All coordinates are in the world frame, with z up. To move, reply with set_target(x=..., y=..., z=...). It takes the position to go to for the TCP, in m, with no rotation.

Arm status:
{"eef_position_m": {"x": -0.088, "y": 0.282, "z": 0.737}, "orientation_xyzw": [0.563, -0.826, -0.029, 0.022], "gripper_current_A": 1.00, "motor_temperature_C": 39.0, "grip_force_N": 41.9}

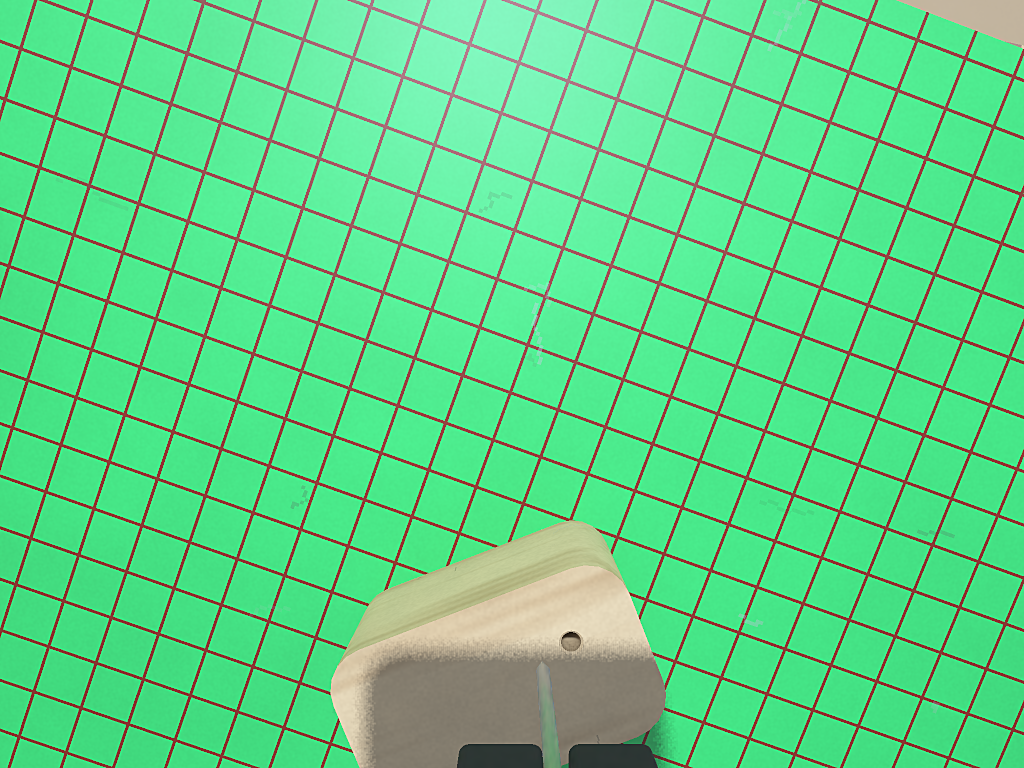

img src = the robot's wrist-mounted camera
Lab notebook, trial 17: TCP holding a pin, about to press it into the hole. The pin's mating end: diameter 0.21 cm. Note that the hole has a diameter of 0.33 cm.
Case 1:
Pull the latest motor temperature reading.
39.0 C

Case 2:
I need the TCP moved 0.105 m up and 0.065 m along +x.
set_target(x=-0.023, y=0.282, z=0.842)
